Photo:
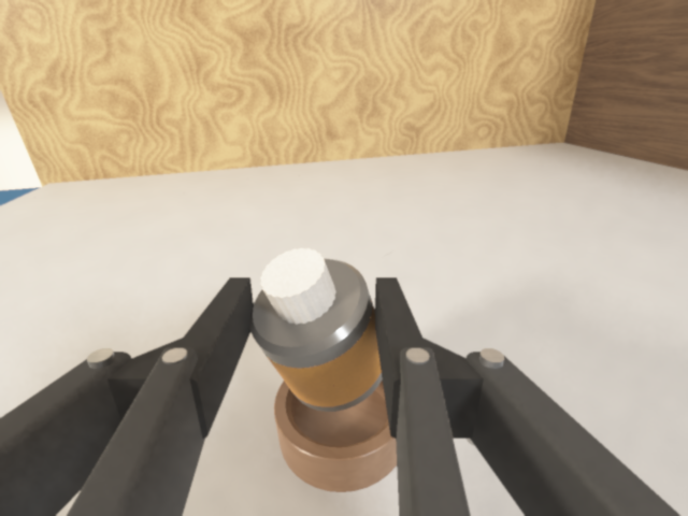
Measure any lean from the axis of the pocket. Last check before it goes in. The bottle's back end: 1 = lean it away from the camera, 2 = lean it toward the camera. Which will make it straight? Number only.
1

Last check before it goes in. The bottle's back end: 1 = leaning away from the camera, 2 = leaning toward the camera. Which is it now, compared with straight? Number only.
2

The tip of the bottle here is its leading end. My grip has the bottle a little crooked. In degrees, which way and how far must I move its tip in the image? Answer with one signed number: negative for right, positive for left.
13°

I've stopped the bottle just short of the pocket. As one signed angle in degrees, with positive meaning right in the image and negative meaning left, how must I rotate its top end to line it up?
13°

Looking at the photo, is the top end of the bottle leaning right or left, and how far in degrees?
Left, 13°
